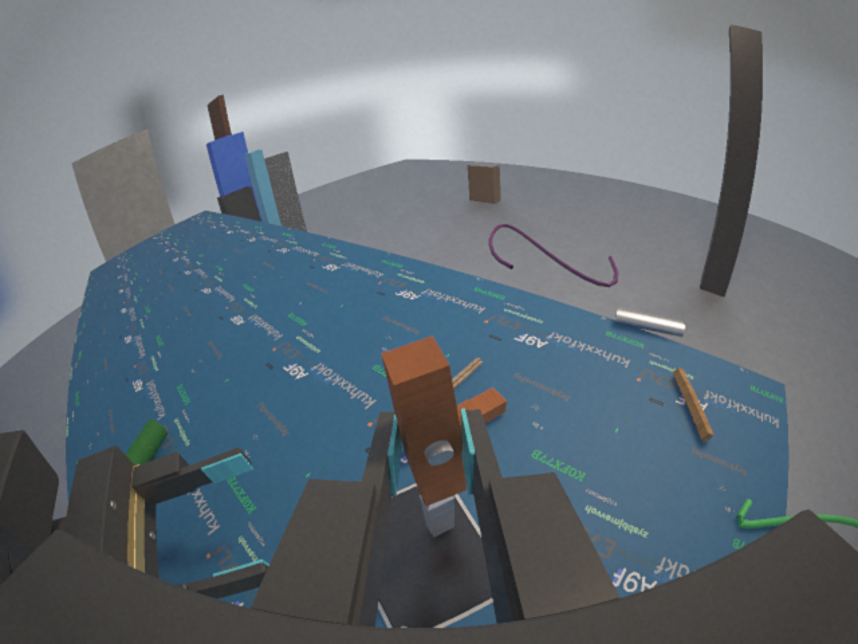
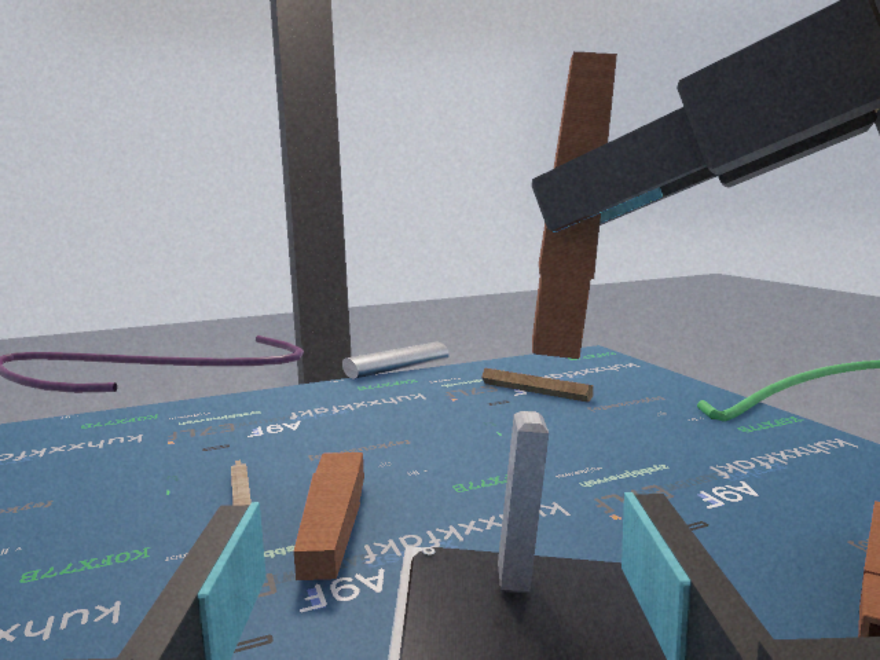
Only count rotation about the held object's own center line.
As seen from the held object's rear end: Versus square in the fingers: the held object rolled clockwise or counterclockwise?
Counterclockwise
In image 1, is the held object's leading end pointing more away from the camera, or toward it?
Away
